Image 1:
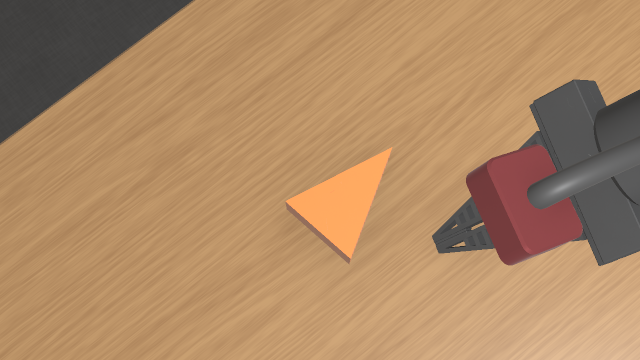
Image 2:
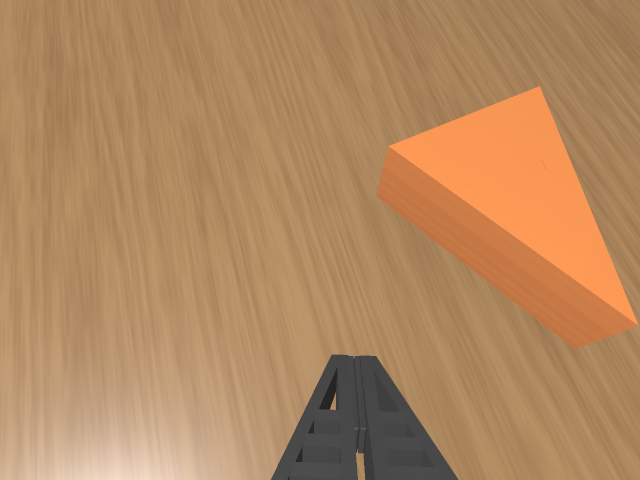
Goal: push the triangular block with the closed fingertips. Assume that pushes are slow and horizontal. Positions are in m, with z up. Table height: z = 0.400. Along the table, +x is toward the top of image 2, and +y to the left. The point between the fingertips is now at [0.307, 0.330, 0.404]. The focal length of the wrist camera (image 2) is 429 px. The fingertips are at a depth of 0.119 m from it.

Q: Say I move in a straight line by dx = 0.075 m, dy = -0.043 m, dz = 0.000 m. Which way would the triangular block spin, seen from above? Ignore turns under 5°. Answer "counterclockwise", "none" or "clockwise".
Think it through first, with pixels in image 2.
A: The push goes from [353, 366] to [467, 149].
In image 2, it goes mostly up.
The center of mass is at [496, 199]. Projected to the push's height, it's at [485, 215].
The push's line passes left of the center of mass.
Pushing up, left of the center of mass, turns it clockwise.
Answer: clockwise
